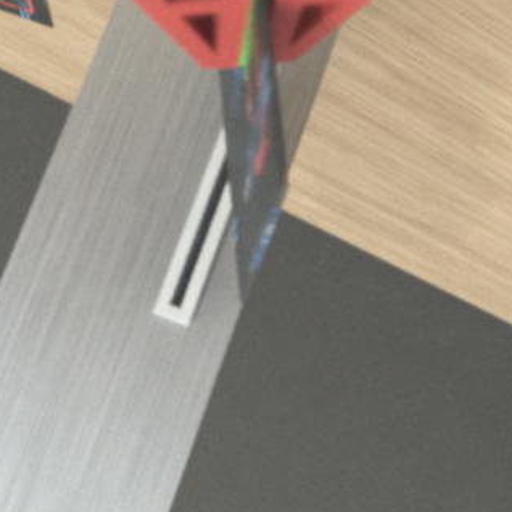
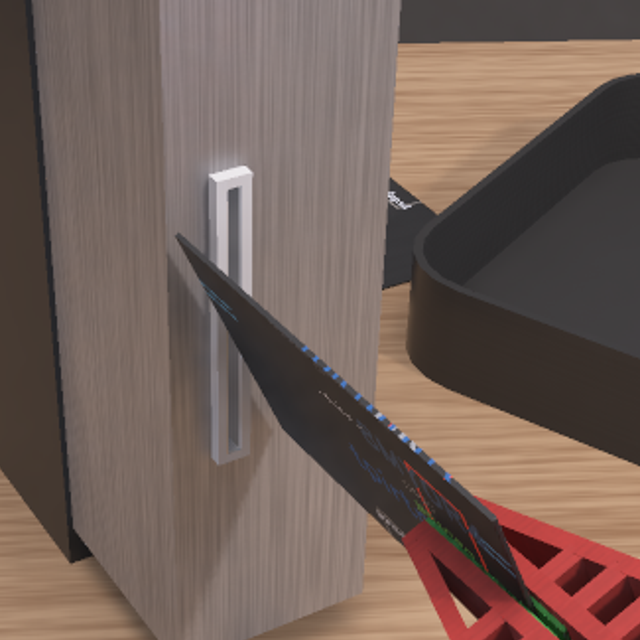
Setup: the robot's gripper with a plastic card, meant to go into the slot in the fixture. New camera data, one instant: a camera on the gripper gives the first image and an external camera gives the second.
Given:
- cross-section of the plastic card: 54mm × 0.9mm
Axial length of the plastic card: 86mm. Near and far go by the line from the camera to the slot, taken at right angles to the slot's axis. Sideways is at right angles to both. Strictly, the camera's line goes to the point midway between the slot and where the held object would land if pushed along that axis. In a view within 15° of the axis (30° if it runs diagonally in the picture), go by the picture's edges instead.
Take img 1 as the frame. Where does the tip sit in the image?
(229, 166)

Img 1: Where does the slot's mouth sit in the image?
(224, 173)

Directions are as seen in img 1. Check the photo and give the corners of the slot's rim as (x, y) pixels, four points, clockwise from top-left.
(265, 47), (275, 51), (181, 307), (169, 303)

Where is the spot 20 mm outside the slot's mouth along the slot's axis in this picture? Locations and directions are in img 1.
(230, 143)

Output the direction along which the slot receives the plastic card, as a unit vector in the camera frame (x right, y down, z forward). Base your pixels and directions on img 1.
[0.05, 0.23, 0.97]

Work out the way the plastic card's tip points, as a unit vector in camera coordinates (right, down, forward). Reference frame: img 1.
[0.08, 0.24, 0.97]

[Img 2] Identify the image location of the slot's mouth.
(234, 327)

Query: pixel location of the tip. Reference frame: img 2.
(233, 337)

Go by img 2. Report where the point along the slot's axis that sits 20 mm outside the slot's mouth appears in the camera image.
(292, 384)

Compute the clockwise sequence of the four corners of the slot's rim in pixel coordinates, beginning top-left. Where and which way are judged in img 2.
(228, 191), (240, 188), (239, 447), (229, 451)

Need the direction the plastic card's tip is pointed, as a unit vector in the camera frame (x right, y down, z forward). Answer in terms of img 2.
[-0.53, -0.54, 0.65]

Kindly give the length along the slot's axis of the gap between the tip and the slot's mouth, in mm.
0.4

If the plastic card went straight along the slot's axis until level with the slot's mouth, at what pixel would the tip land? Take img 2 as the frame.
(232, 335)

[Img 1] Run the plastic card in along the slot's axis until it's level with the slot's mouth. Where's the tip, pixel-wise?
(229, 166)

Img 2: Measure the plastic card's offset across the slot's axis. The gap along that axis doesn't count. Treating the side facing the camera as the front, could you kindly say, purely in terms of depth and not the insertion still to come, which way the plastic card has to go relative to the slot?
Toward the front

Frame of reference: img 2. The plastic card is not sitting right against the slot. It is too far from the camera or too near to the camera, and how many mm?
Too far from the camera, by 1.1 mm.

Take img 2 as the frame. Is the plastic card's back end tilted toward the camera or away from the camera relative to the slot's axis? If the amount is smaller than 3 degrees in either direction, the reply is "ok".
ok

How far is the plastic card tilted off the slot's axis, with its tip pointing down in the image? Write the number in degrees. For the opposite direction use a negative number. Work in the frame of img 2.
1

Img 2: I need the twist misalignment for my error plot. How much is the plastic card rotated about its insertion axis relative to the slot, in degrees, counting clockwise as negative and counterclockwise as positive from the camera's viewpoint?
24°

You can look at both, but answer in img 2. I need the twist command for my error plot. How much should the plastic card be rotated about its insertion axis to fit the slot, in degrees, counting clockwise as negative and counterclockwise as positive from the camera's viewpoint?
-24°

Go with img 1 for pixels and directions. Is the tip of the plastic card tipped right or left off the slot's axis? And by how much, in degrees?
1 degree right
